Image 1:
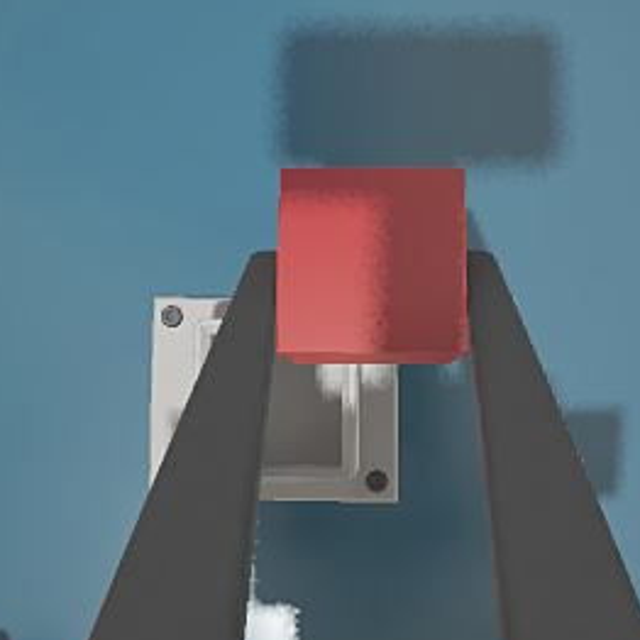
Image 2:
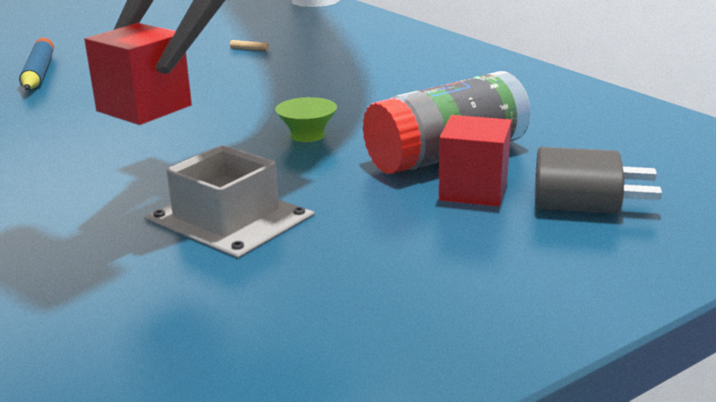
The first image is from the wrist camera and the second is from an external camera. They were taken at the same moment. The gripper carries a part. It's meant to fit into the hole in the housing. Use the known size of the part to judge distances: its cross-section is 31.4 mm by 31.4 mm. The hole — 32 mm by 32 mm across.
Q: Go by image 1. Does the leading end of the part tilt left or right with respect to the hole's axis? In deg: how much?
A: 0°

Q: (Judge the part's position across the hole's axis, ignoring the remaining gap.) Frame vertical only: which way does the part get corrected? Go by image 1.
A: Toward the bottom

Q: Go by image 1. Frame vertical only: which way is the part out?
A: Toward the top
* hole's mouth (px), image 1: (273, 401)
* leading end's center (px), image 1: (372, 286)
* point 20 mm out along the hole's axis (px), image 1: (263, 400)
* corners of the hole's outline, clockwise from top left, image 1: (208, 332), (341, 334), (341, 469), (205, 465)
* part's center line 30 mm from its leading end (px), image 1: (372, 263)
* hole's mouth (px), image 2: (221, 165)
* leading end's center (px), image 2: (144, 108)
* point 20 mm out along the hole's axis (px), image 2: (217, 127)
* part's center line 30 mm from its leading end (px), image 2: (135, 46)
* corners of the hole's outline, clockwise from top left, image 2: (174, 168), (222, 147), (267, 162), (220, 185)
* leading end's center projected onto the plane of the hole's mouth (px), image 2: (152, 170)
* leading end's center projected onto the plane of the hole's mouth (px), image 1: (372, 304)
